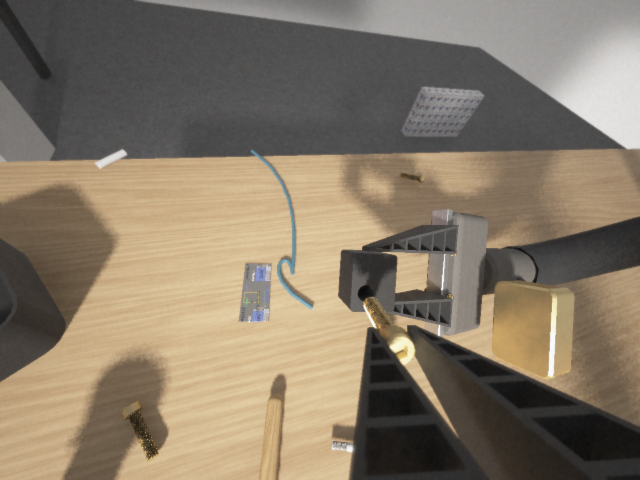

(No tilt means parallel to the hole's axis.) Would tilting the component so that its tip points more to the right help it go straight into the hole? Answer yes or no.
no
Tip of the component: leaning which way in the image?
Right
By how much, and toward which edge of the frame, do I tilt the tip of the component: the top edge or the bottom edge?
5° toward the bottom edge
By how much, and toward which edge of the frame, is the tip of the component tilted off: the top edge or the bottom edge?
5° toward the top edge
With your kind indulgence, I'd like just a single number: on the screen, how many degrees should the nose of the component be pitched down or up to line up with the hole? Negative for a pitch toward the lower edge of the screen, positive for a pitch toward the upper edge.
-5°
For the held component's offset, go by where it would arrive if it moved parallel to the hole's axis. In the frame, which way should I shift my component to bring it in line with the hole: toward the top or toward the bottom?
top
